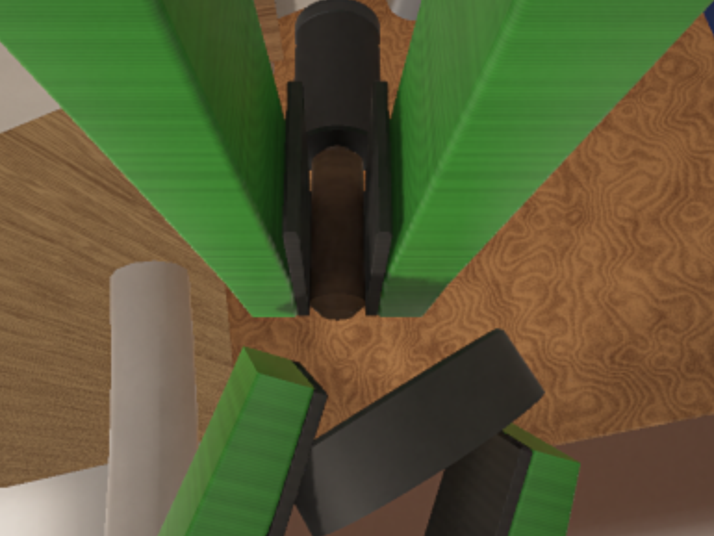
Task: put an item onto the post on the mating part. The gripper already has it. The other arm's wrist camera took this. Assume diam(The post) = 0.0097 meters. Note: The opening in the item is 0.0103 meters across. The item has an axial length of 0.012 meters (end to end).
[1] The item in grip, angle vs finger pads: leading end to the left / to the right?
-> Left

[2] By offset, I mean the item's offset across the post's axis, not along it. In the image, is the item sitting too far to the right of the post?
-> Yes

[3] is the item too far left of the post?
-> no

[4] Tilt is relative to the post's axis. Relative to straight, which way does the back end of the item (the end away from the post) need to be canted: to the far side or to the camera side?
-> Camera side

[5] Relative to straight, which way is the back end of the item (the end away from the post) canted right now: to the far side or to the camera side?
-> Far side

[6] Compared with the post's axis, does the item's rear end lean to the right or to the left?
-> Right

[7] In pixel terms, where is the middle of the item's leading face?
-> (388, 395)

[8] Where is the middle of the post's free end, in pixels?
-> (337, 315)

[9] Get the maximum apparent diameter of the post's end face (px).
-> 33

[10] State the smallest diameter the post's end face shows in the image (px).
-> 11

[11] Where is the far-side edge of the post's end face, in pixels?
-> (338, 320)

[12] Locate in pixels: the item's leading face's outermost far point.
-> (375, 406)

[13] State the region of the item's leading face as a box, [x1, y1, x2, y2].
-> [274, 325, 500, 465]

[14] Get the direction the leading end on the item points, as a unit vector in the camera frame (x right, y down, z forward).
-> [-0.52, -0.83, 0.23]

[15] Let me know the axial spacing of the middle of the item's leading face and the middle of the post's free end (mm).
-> 14

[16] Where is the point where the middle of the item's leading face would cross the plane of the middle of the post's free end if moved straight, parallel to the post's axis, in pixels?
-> (386, 314)

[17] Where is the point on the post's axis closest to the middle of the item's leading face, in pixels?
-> (337, 396)

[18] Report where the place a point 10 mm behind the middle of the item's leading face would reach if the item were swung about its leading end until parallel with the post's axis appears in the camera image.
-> (390, 458)
